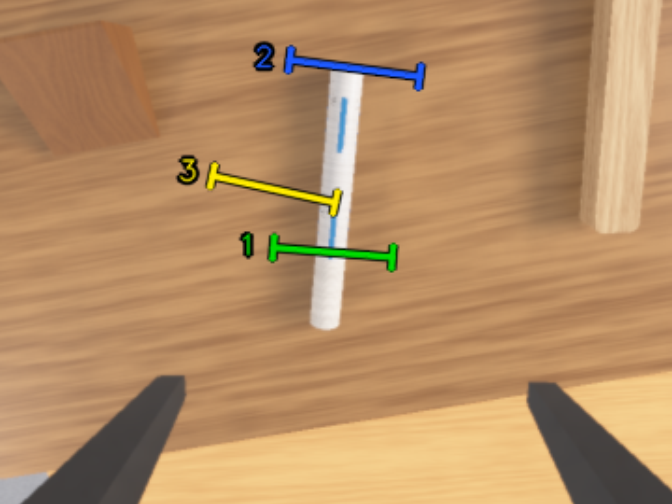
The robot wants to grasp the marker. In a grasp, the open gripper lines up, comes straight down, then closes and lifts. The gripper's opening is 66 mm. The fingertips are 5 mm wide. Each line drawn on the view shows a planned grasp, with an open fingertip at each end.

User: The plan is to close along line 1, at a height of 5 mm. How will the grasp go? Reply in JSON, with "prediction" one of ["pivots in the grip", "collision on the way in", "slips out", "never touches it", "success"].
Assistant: {"prediction": "success"}
